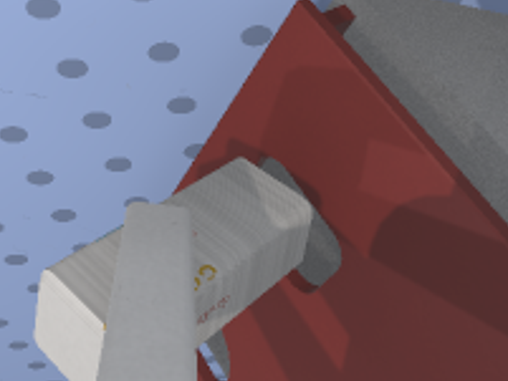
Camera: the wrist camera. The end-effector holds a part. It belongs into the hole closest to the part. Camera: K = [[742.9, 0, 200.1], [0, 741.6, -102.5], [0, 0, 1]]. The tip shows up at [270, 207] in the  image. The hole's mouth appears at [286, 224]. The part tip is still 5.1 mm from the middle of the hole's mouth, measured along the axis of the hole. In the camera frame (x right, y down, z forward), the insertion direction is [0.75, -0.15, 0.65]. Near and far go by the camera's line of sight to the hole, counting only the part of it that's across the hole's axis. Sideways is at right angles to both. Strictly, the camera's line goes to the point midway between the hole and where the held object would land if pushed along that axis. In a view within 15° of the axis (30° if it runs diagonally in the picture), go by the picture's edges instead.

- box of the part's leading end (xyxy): [233, 158, 311, 258]
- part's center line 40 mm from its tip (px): [79, 339]
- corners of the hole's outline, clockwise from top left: [269, 147], [350, 257], [304, 302], [232, 197]
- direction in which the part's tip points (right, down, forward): [0.67, -0.11, 0.73]
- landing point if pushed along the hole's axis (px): [291, 194]

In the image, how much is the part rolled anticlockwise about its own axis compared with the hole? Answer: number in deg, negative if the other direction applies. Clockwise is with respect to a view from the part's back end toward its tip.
24

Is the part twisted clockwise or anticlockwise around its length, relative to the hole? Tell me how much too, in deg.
anticlockwise, 24°

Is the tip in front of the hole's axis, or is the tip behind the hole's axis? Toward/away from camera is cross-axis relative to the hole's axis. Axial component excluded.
in front

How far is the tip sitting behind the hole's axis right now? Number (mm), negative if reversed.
-5.3

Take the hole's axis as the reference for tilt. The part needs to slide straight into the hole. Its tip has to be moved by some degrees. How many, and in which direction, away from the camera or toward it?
7 degrees, toward the camera.

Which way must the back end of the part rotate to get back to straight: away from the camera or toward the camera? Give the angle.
Away from the camera, 7°
